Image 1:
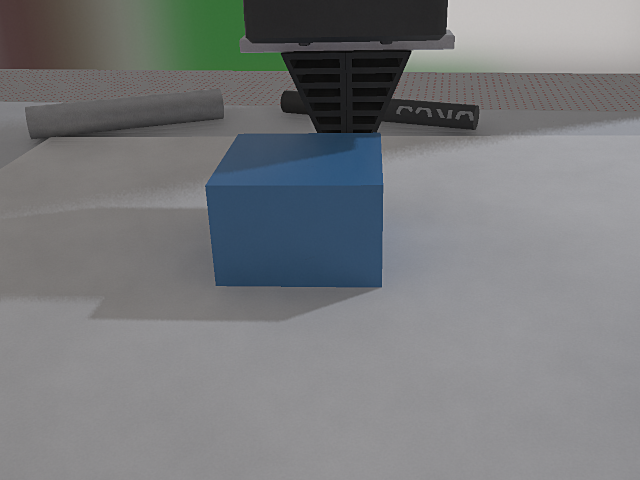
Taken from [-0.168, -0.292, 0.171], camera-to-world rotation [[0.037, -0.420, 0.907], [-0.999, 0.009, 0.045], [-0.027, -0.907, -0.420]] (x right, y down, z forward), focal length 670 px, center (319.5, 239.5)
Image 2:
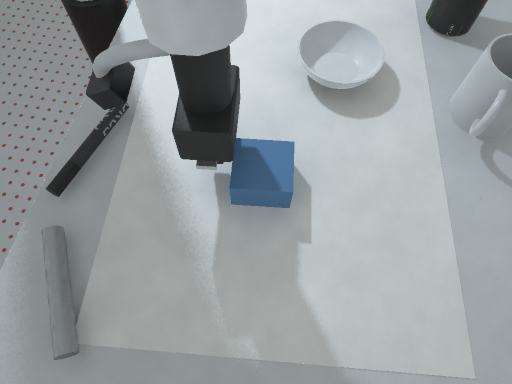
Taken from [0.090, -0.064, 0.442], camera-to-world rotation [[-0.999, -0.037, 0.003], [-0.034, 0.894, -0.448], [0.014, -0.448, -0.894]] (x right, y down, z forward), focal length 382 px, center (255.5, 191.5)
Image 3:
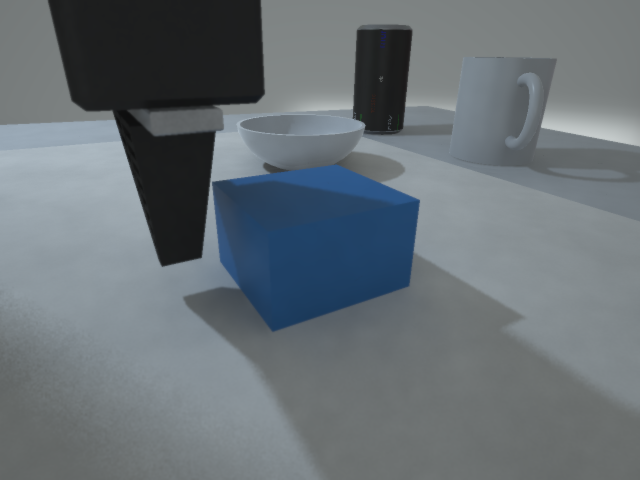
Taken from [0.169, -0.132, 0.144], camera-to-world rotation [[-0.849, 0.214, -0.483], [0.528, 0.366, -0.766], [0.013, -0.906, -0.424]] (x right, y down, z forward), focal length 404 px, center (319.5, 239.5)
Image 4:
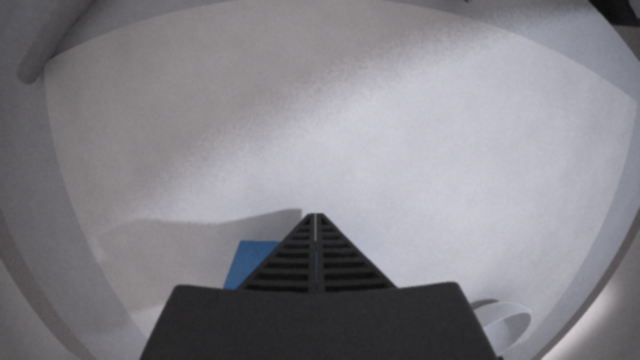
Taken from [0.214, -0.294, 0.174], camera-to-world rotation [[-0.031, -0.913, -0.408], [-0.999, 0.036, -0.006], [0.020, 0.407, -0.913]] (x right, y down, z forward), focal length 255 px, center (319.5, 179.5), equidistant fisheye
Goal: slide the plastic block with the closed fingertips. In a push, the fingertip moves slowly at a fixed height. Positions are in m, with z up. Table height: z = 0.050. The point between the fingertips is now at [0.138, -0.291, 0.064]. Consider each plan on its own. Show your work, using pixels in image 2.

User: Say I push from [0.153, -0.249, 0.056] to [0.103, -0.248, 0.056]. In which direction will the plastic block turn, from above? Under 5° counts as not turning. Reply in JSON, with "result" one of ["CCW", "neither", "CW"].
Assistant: Center of mass: [262, 173]
Path: [200, 196] to [245, 198]
Looking along the push, its line passes 0.026 m right of the center of mass.
Pushing on the right turns it counterclockwise.
Answer: {"result": "CCW"}

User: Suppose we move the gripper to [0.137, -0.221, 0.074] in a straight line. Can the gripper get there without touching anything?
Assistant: Path of the gripper's tip: [216, 160] to [211, 213]
Height above the table: 0.014 m to 0.024 m
Nothing is in the way.
Answer: Yes.

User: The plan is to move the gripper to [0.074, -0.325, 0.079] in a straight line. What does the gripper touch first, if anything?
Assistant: Path of the gripper's tip: [216, 160] to [273, 130]
Height above the table: 0.014 m to 0.029 m
After 0.013 m, a finger hits the plastic block at [234, 146].
Answer: The plastic block

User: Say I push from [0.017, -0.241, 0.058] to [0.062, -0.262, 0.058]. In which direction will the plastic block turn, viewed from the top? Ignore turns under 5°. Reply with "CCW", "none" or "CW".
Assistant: Center of mass: [262, 173]
Path: [322, 206] to [282, 188]
The line of the push goes through the center of mass.
That leaves almost no lever to turn it.
Answer: none

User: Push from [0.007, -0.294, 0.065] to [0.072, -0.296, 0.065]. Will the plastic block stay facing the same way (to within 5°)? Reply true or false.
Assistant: Center of mass: [262, 173]
Path: [330, 163] to [274, 159]
Looking along the push, its line passes 0.022 m right of the center of mass.
Pushing on the right turns it counterclockwise.
Answer: false

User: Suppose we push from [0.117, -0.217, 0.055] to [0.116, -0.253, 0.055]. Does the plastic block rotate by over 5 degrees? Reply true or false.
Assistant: Center of mass: [262, 173]
Path: [230, 224] to [233, 195]
Looking along the push, its line passes 0.031 m left of the center of mass.
Pushing on the left turns it clockwise.
Answer: true

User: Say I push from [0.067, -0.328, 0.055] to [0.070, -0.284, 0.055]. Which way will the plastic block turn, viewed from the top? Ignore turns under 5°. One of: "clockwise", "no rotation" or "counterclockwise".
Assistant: Center of mass: [262, 173]
Path: [278, 141] to [275, 172]
Looking along the push, its line passes 0.014 m left of the center of mass.
Pushing on the left turns it clockwise.
Answer: clockwise

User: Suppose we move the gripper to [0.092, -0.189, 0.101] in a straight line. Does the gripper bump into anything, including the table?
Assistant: Path of the gripper's tip: [216, 160] to [254, 234]
Height above the table: 0.014 m to 0.051 m
After 0.027 m, a finger hits the plastic block at [231, 168].
Answer: Yes.
